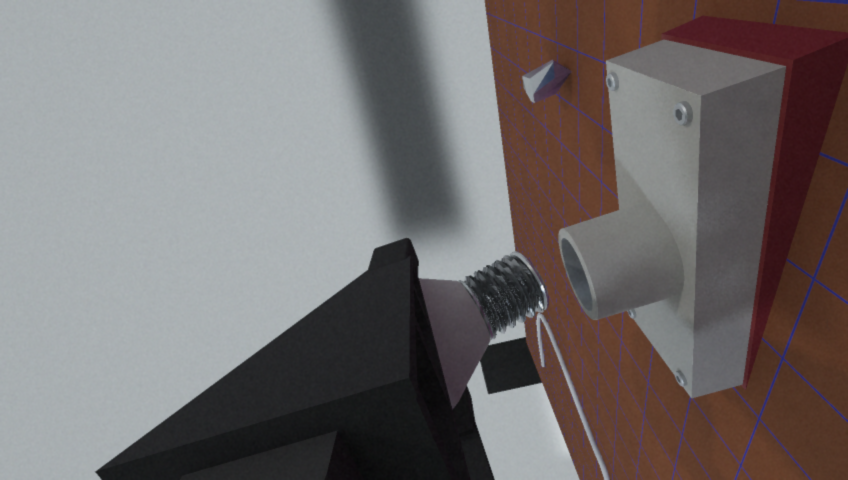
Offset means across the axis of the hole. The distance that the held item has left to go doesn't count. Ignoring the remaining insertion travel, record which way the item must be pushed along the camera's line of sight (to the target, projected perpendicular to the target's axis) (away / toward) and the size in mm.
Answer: Toward, 9 mm

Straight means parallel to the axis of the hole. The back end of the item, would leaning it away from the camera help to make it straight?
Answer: Yes

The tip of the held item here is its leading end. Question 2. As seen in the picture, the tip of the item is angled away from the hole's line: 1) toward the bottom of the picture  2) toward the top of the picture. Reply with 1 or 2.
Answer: 2

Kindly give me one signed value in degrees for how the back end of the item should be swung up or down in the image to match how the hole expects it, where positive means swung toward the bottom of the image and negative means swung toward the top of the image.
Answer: -11°

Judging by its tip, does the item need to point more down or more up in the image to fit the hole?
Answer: down

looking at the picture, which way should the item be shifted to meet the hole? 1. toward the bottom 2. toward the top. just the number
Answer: 1
